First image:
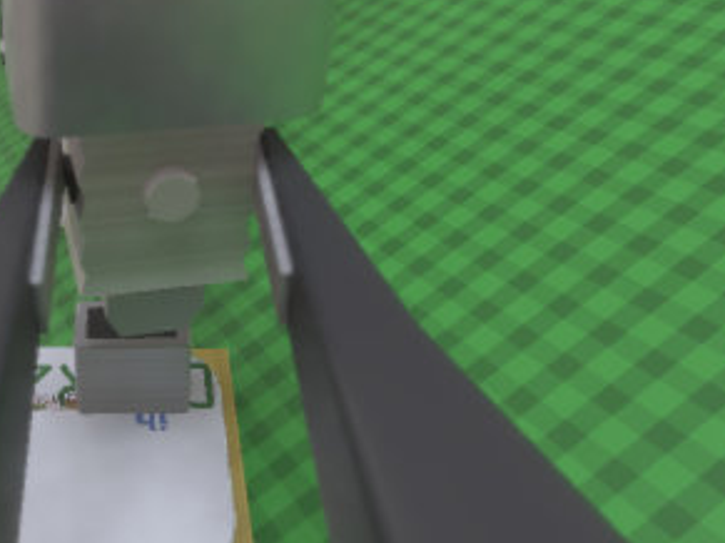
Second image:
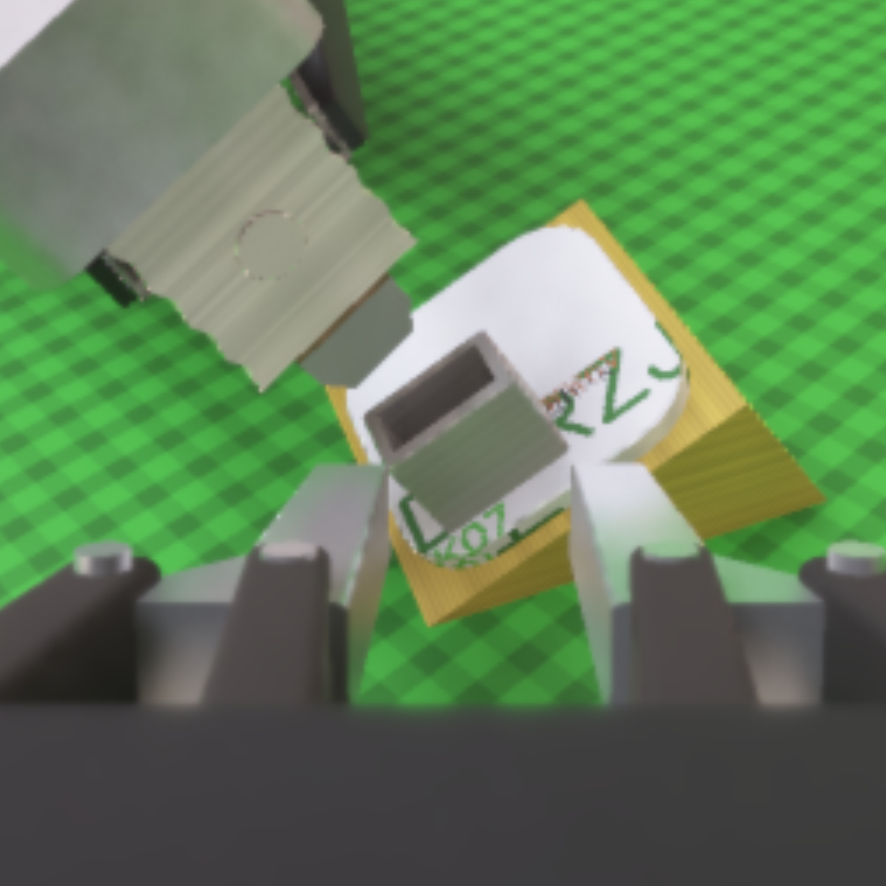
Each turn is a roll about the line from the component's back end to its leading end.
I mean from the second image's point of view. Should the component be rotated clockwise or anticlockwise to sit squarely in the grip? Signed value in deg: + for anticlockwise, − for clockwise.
-11
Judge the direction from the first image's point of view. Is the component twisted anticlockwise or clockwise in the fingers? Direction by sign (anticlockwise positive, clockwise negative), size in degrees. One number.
11
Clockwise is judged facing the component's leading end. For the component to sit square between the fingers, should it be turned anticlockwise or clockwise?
Anticlockwise
